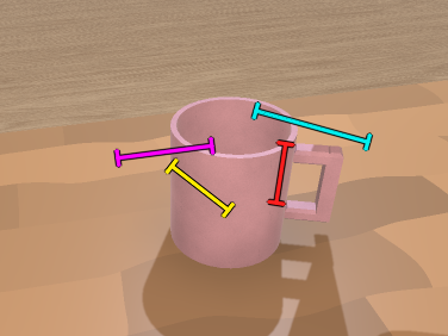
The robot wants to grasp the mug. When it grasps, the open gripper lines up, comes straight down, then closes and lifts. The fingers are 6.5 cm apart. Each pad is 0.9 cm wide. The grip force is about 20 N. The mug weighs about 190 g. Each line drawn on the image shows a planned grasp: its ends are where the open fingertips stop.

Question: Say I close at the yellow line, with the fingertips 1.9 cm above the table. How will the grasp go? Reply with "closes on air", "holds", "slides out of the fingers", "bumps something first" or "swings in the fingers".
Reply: holds
